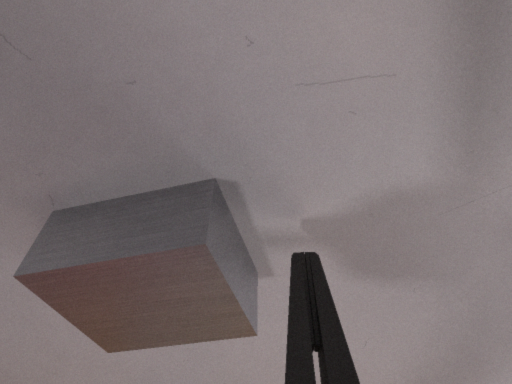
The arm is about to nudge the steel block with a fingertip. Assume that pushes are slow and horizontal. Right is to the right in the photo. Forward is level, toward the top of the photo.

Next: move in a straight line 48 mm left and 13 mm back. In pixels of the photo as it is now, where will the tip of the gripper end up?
(180, 275)

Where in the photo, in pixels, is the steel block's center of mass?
(156, 274)

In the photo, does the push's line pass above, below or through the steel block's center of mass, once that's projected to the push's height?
Through it

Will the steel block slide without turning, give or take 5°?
Yes.

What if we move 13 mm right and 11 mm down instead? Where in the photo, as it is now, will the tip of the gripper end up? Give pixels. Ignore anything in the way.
(335, 233)

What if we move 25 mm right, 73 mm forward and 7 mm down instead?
(429, 47)

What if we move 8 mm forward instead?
(306, 242)

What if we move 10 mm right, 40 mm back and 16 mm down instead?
(314, 281)
